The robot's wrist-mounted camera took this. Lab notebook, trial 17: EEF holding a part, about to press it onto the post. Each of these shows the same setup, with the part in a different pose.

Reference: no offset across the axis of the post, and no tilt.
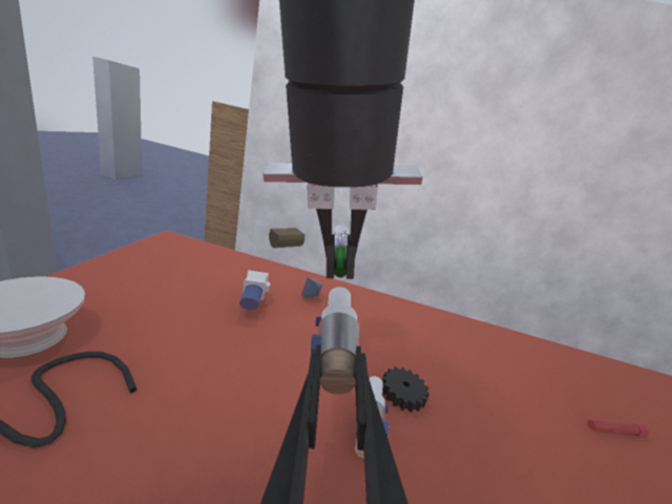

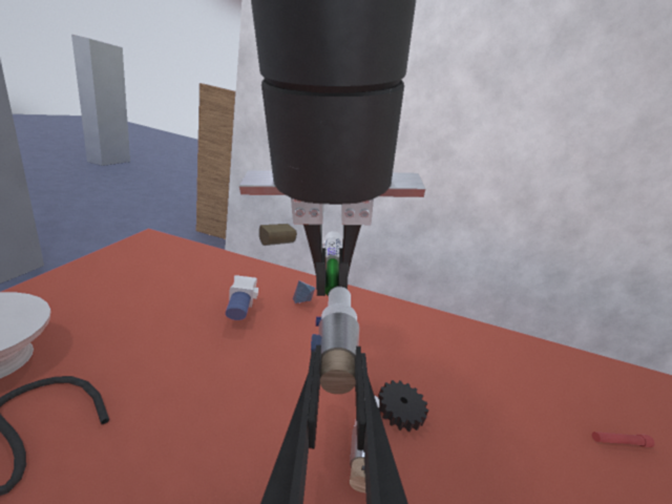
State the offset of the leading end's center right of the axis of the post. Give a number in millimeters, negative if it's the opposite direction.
5.3

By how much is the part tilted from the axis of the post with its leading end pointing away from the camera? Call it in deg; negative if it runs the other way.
3

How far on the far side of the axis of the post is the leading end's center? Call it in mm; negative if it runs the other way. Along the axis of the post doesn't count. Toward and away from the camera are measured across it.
1.0

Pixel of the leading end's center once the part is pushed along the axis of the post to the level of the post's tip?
(339, 292)

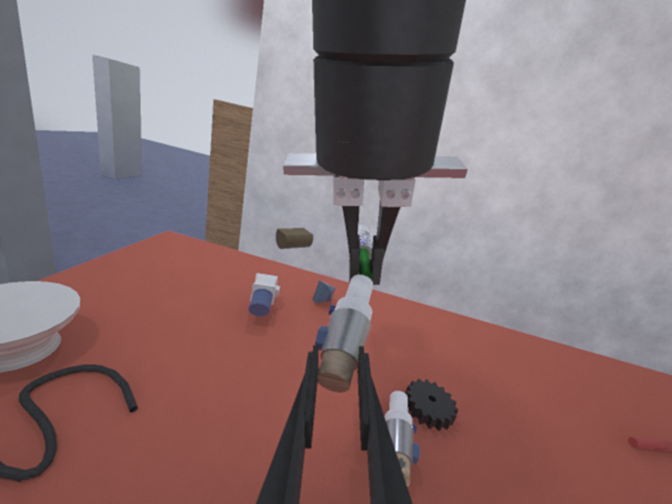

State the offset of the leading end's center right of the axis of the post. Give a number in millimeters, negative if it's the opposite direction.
-3.2

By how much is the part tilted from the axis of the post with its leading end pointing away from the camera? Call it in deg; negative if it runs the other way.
-10

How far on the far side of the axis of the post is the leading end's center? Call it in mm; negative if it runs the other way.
-2.1

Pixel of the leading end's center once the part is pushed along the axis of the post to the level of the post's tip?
(361, 275)

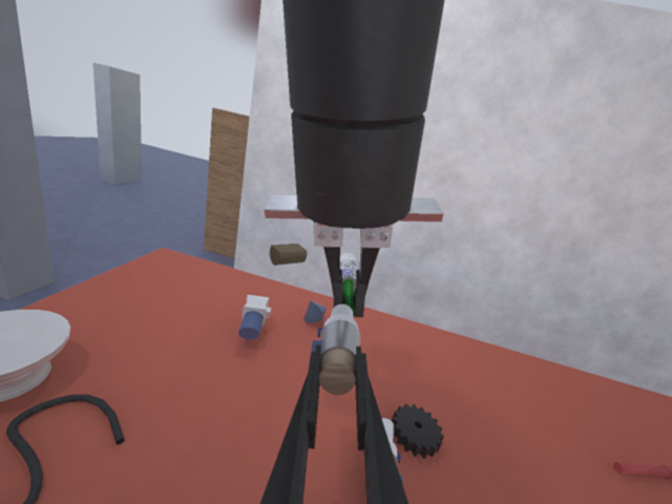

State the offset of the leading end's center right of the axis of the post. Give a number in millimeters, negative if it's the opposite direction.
-4.6

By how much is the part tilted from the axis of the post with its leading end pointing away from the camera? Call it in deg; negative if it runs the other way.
13

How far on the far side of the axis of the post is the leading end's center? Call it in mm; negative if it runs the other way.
-0.2

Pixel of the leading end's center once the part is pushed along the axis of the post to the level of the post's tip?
(342, 312)

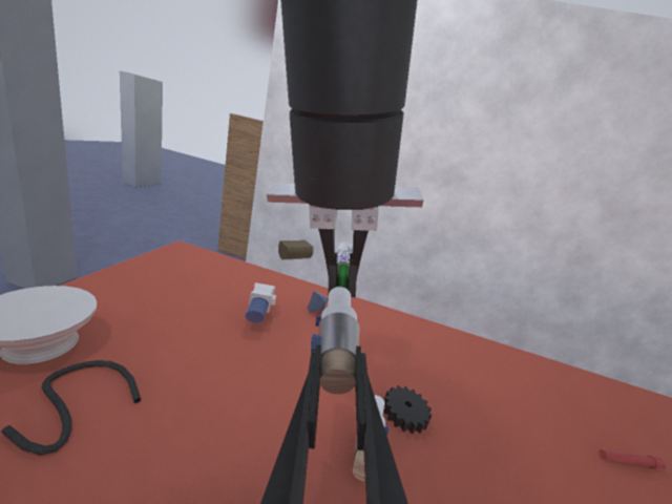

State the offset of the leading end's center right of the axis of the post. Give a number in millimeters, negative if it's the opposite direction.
-1.1

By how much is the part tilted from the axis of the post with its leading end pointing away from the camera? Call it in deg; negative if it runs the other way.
-1

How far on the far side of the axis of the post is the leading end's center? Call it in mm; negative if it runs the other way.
-12.5

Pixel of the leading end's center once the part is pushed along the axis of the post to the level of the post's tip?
(341, 276)

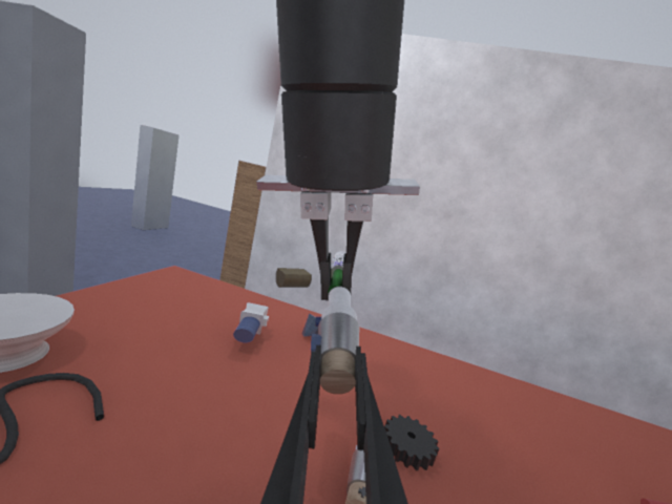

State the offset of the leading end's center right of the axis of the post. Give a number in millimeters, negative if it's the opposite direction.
3.7

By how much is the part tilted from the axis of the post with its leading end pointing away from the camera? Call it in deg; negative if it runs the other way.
-10

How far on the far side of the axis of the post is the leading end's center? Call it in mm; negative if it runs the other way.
-2.3

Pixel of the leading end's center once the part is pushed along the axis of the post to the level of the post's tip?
(340, 290)

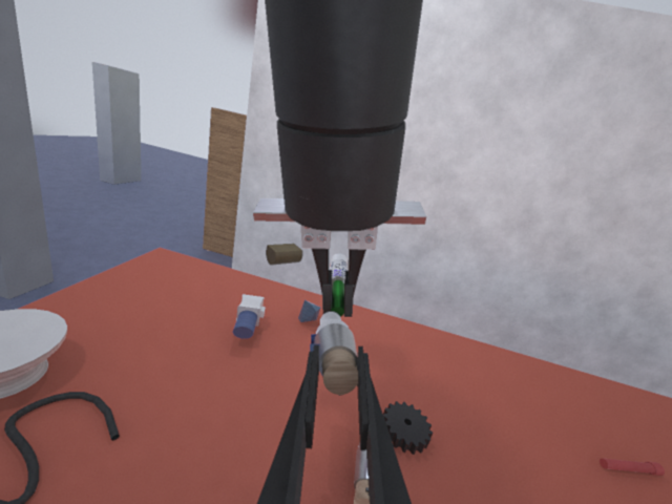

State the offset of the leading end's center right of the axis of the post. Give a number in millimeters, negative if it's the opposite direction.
-4.4

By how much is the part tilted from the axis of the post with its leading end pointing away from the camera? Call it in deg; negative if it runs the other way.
18

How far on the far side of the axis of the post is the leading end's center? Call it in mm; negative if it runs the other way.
1.8

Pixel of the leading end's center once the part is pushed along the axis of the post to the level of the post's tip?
(331, 314)

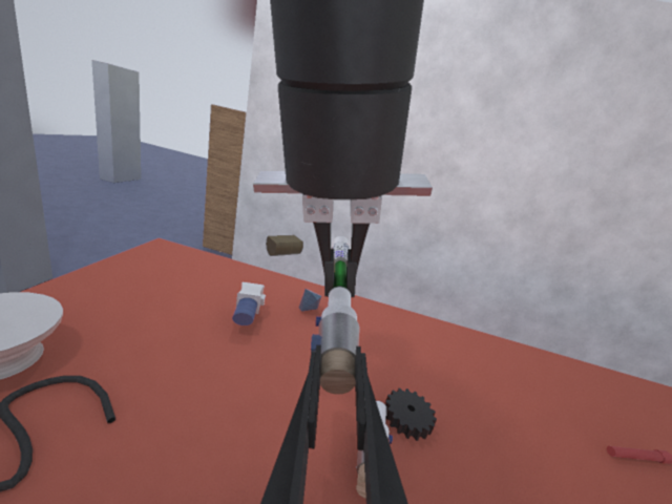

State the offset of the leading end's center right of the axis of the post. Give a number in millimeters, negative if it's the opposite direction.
0.0

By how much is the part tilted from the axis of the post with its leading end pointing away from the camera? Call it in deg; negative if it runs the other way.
0

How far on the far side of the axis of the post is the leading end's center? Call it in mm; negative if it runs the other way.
0.0

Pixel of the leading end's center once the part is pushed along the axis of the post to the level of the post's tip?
(339, 291)
